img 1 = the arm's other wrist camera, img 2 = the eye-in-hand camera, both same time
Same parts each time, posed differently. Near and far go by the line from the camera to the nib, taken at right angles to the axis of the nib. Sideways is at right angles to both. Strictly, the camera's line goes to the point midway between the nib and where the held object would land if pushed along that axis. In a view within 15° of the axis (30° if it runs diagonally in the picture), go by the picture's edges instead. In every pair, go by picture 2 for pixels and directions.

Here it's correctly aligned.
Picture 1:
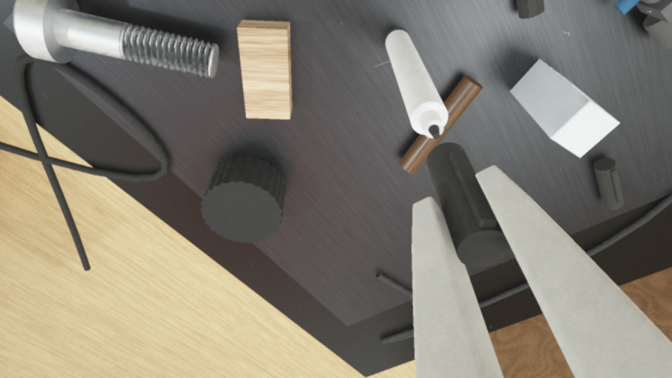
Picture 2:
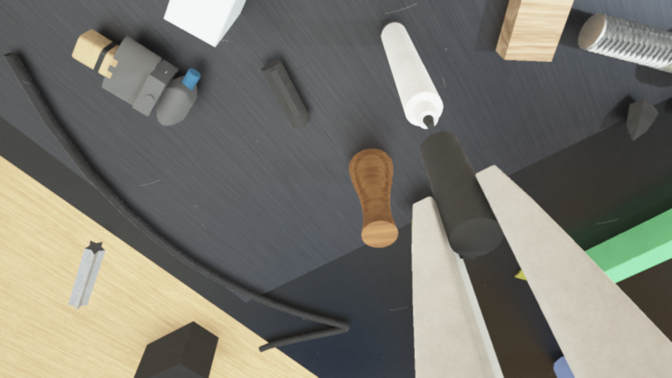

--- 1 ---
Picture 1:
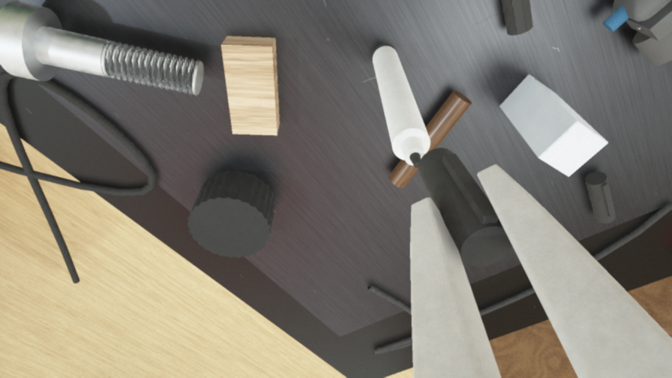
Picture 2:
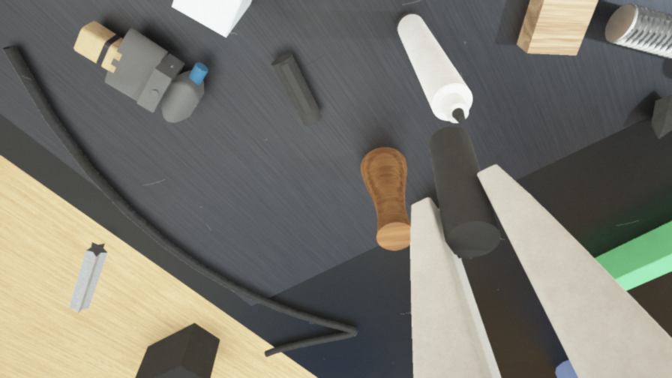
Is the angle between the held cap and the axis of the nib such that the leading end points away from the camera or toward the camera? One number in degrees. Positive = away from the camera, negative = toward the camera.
-1
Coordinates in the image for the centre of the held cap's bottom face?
(449, 143)

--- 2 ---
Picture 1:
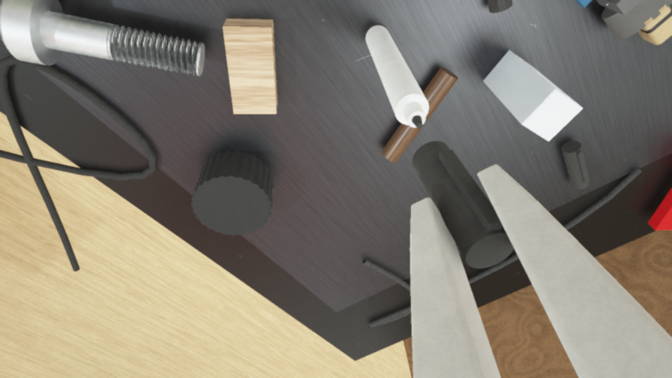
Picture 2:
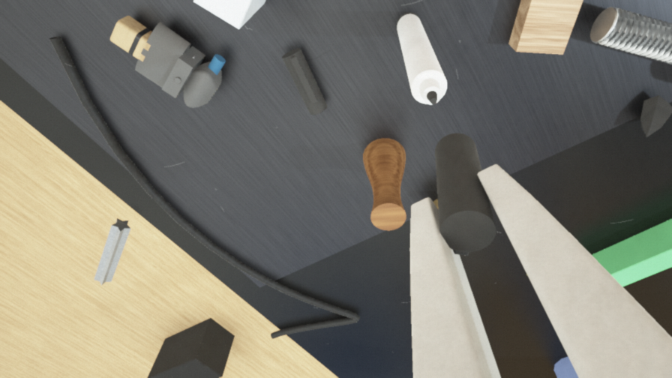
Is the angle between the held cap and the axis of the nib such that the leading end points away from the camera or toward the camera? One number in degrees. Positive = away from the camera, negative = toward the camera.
4
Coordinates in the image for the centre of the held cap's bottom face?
(455, 150)

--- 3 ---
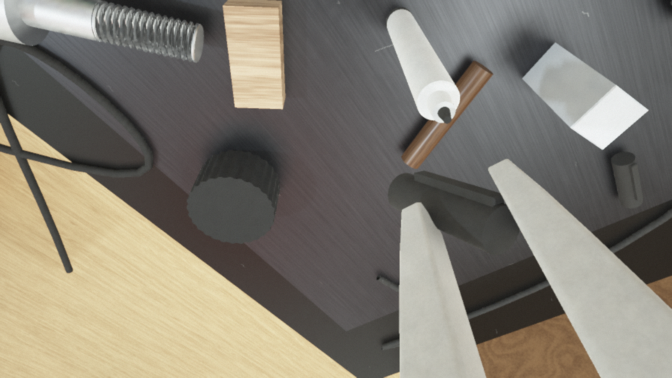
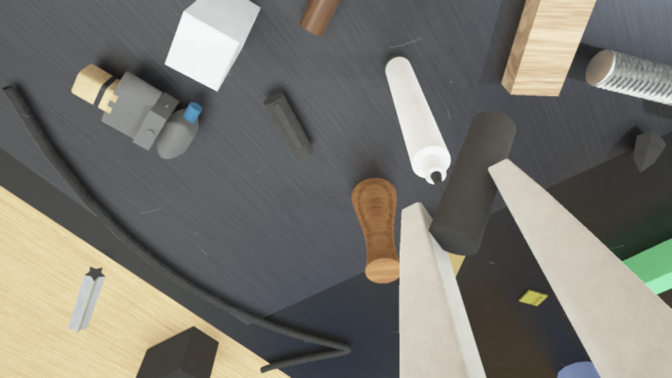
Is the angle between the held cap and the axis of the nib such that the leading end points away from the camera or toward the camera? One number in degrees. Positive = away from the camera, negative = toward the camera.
-5
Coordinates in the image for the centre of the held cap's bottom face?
(493, 126)

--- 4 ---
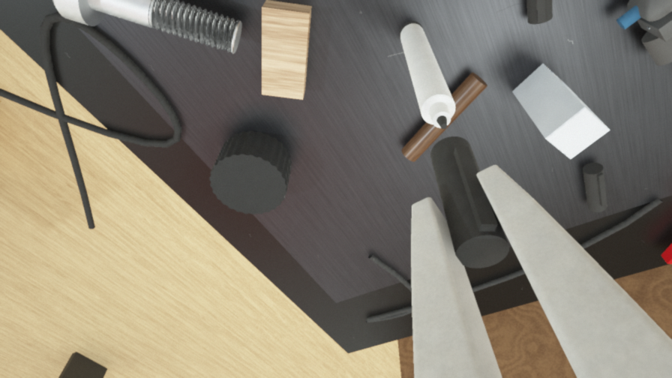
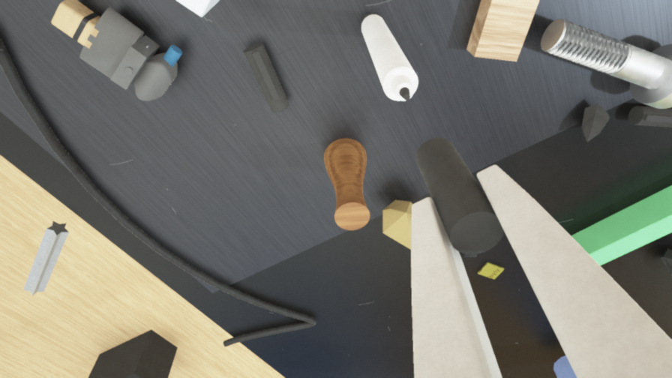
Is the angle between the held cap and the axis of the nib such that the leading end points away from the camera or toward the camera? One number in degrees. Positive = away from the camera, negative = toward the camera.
3
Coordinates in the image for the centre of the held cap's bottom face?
(435, 155)
